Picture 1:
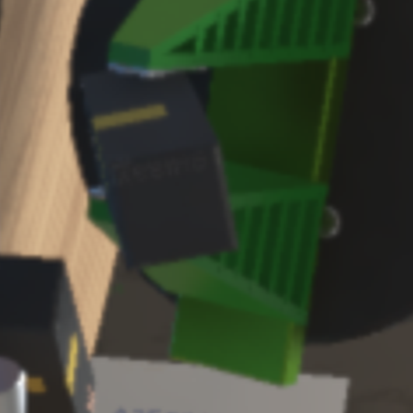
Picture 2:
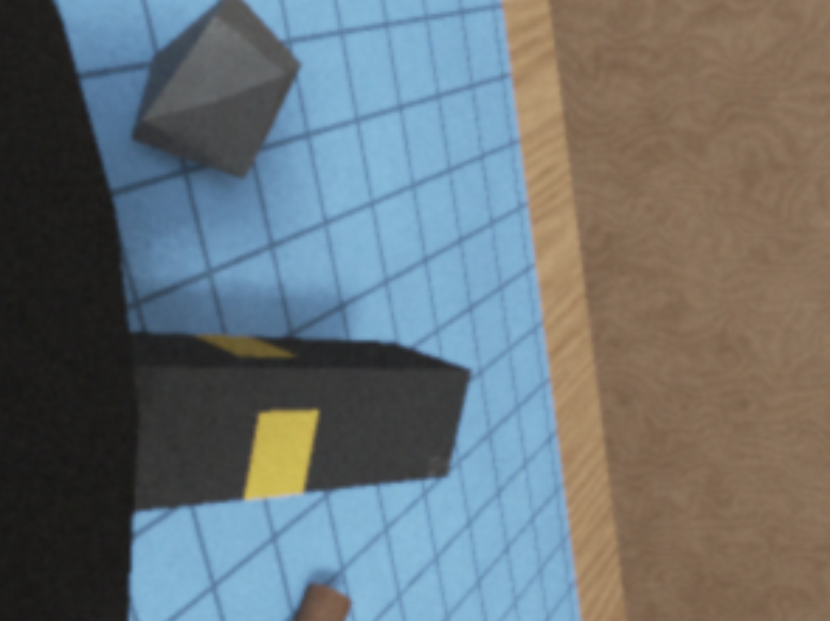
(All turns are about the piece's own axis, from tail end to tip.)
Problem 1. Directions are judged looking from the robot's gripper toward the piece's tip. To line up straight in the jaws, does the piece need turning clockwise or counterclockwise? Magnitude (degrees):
19° counterclockwise
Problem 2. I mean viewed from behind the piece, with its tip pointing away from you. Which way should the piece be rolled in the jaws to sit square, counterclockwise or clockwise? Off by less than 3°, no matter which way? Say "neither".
counterclockwise
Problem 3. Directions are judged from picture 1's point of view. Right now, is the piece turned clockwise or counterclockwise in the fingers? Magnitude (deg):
19° counterclockwise
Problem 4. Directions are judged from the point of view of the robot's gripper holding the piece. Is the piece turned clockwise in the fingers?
yes
